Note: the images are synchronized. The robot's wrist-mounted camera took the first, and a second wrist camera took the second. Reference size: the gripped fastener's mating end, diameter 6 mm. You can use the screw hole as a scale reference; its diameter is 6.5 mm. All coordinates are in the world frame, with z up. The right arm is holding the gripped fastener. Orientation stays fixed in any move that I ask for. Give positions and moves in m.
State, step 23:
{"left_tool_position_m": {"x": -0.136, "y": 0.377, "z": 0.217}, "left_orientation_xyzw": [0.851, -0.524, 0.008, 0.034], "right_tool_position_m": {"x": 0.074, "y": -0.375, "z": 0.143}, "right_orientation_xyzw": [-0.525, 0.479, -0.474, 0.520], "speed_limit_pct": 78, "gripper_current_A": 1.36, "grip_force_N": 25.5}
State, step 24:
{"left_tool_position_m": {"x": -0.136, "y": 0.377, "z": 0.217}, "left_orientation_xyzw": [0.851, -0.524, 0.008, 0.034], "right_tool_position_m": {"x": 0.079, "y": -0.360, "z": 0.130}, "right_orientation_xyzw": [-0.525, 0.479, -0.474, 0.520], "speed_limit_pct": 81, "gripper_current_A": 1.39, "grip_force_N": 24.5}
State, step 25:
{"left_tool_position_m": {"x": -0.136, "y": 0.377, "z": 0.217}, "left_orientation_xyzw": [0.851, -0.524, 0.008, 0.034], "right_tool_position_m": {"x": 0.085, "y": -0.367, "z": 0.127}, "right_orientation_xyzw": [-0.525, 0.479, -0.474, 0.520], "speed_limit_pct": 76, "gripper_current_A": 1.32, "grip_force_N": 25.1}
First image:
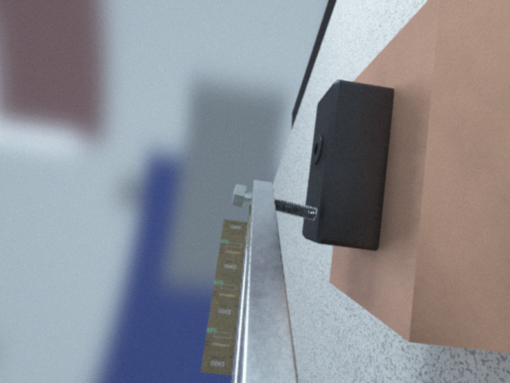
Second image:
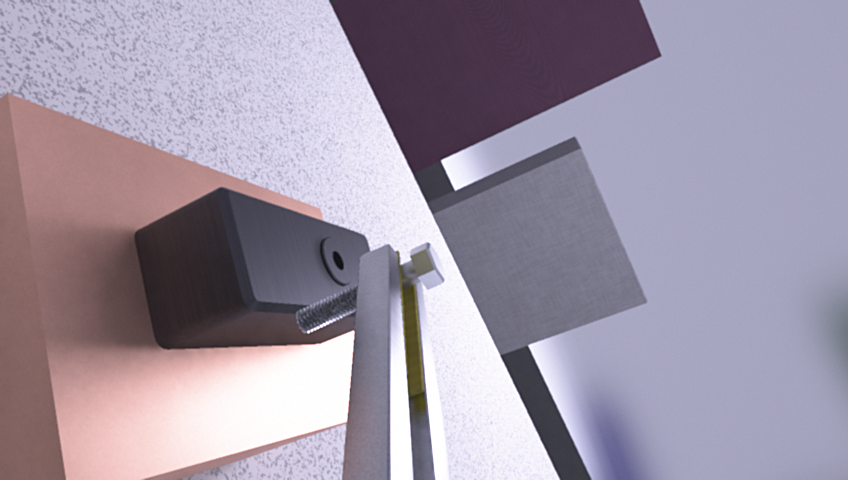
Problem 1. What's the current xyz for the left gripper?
{"x": -0.136, "y": 0.377, "z": 0.217}
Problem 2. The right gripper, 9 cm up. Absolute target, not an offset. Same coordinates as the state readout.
{"x": 0.085, "y": -0.367, "z": 0.217}
